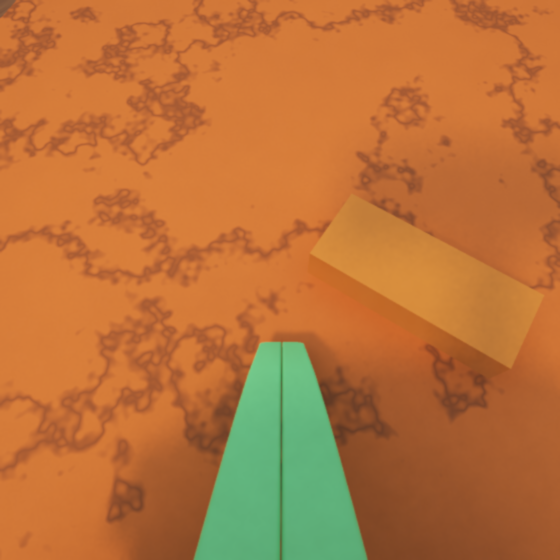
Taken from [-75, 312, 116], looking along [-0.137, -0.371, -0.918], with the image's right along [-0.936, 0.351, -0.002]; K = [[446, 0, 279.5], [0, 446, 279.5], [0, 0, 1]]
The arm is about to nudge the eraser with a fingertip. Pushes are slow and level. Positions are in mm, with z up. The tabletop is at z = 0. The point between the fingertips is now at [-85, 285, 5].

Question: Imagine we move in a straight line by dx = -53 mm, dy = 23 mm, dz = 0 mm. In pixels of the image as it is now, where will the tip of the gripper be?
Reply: [513, 359]

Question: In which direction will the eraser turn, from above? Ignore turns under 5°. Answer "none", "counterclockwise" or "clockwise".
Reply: counterclockwise

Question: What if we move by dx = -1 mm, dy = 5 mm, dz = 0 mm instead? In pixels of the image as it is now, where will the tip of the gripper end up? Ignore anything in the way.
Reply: [292, 367]
